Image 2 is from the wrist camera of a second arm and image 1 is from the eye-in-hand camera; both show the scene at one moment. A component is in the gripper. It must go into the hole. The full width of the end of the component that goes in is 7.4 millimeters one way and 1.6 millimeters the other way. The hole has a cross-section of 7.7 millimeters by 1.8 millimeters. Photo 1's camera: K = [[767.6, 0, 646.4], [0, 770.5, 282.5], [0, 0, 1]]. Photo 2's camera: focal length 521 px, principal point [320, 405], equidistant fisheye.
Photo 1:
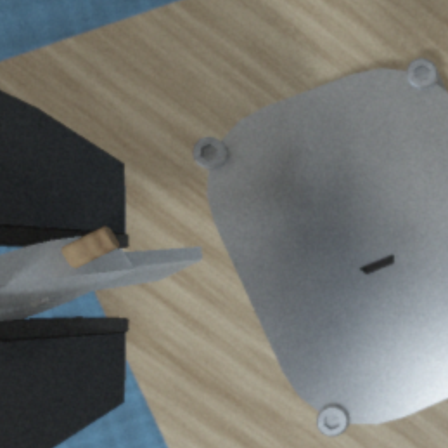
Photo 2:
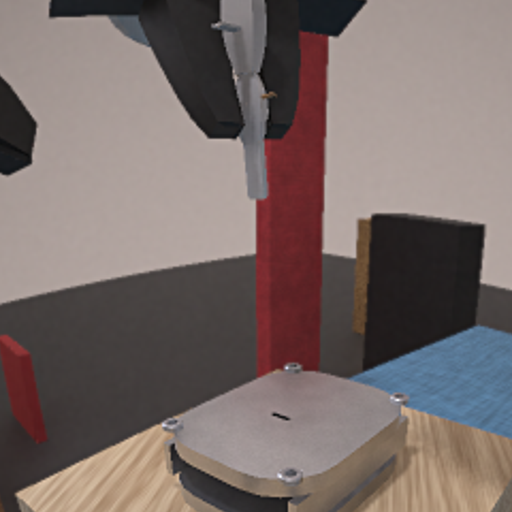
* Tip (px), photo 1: [182, 264]
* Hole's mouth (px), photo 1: [378, 264]
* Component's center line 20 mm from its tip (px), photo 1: [91, 275]
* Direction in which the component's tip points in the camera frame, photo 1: [-0.13, -0.08, 0.99]
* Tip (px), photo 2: [257, 199]
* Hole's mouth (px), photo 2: [280, 416]
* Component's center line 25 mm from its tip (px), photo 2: [250, 119]
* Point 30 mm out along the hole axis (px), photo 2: [280, 327]
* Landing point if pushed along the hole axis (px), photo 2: [259, 402]
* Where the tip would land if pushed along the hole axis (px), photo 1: [317, 271]

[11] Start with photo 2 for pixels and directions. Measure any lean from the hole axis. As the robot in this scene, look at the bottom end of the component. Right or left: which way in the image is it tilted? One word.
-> right

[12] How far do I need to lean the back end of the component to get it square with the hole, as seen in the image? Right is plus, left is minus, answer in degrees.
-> 5°

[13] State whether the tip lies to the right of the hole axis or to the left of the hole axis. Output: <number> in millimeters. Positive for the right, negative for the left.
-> -7.0

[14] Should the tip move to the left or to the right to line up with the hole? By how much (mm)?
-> 7.0 mm right

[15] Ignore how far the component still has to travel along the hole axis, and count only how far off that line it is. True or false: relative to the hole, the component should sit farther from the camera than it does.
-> False

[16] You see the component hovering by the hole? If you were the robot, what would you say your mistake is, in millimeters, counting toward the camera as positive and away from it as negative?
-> -10.7 mm
